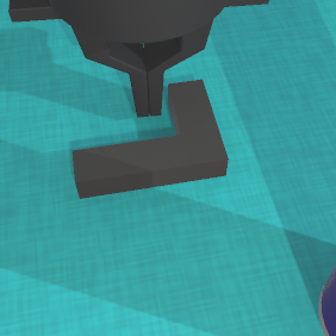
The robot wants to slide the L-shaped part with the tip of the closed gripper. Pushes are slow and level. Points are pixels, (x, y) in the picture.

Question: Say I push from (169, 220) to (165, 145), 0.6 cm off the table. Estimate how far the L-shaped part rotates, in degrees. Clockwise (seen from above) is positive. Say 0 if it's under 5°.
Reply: 0
